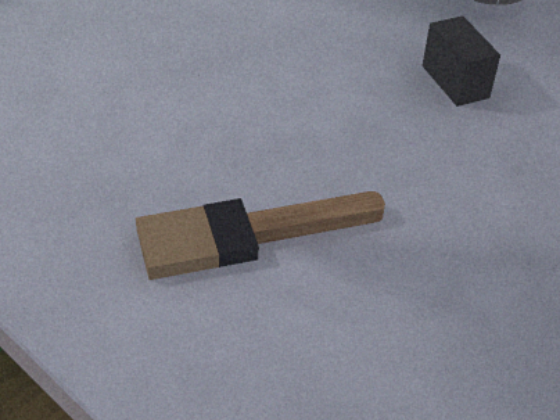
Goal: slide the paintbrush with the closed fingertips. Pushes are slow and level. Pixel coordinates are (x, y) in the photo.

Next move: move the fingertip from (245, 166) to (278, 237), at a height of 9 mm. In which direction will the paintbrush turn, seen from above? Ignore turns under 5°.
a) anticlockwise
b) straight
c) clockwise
c
